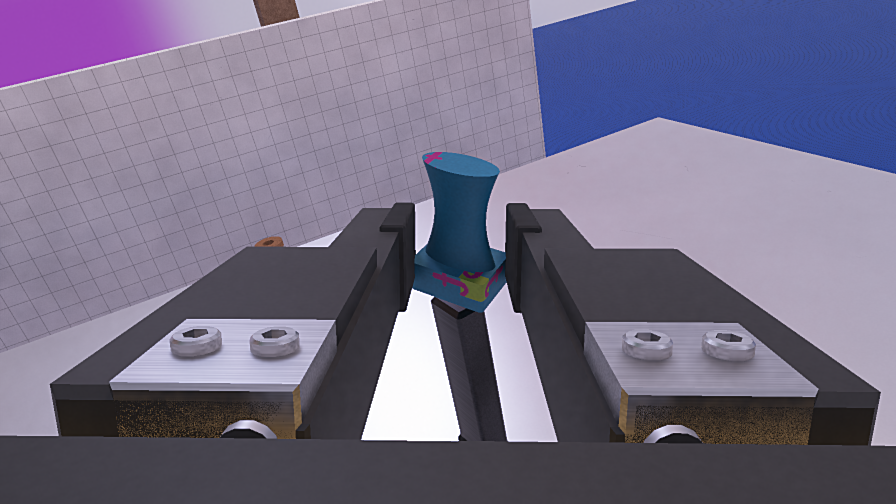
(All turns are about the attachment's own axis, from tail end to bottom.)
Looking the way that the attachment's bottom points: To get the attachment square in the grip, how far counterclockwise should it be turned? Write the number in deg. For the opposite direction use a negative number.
+28
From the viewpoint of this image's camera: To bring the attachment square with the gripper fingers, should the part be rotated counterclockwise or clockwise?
Counterclockwise
